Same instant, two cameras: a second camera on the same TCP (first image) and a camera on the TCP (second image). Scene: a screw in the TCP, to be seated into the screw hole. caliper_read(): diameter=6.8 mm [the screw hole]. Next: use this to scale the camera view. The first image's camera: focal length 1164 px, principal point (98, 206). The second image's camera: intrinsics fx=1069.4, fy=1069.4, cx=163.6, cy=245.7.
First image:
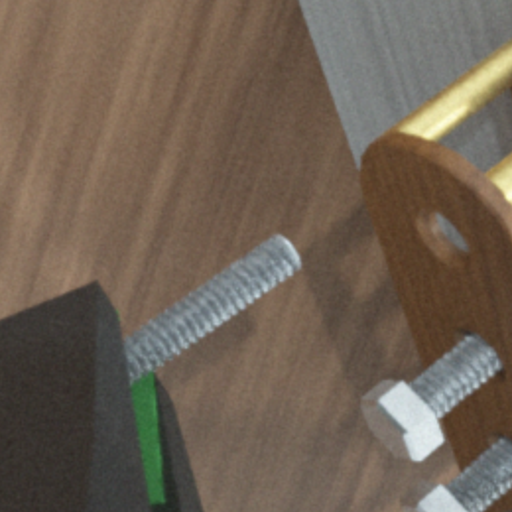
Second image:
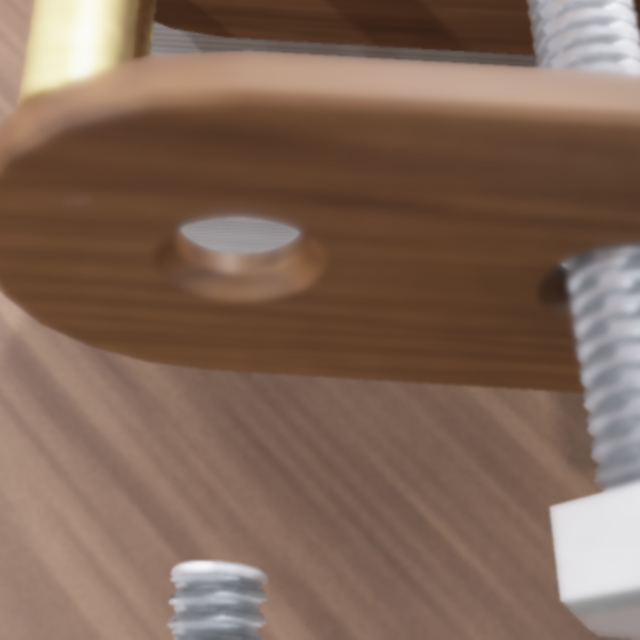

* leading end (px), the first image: (288, 251)
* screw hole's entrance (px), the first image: (442, 239)
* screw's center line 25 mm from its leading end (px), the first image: (136, 356)
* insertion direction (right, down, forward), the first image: [0.80, -0.56, 0.24]
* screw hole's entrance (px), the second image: (238, 261)
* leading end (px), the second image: (219, 570)
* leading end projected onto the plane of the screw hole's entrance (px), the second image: (226, 385)
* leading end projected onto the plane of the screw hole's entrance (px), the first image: (354, 201)

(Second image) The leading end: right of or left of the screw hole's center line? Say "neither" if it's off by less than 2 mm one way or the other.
neither

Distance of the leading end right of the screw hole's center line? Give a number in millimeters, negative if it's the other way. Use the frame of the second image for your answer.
0

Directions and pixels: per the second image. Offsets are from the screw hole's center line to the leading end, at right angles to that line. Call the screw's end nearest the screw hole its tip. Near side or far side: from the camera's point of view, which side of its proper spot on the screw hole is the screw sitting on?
Far side

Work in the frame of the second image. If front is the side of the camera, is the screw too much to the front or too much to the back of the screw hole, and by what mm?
Too much to the back, 17 mm.

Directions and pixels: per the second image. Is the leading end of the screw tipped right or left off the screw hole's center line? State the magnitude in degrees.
right, 1°

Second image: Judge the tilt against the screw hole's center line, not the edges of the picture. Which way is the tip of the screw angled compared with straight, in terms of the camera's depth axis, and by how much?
Toward the camera, 2°

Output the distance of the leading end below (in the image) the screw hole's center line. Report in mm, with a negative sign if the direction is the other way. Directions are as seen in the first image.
-11
